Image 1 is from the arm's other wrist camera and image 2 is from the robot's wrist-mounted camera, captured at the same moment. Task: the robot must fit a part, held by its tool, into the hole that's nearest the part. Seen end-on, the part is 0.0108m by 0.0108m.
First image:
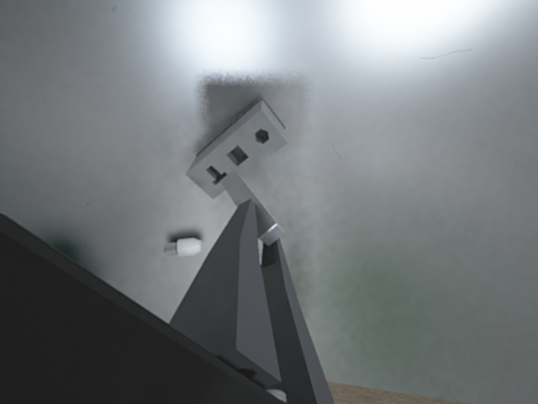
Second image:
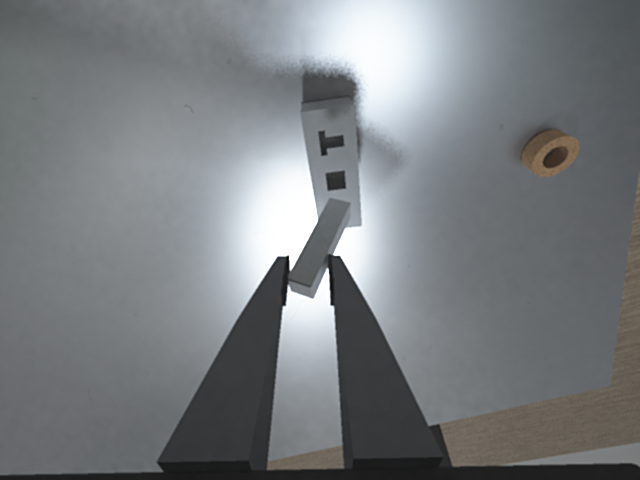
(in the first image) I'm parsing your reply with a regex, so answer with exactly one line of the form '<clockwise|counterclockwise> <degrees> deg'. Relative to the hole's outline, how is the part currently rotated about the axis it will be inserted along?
clockwise 8 deg

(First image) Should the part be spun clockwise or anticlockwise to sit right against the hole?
anticlockwise

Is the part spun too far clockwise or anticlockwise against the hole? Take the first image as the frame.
clockwise

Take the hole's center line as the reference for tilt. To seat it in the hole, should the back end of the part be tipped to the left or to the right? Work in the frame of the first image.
left

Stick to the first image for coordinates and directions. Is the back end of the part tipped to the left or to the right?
right
